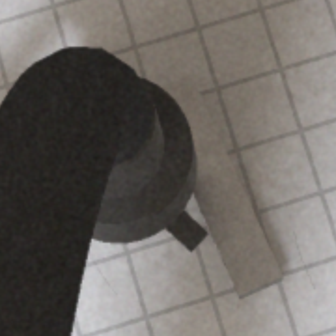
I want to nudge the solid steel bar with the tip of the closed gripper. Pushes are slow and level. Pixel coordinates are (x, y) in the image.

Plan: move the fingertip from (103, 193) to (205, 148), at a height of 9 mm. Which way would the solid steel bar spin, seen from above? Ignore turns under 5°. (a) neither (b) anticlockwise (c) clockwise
c
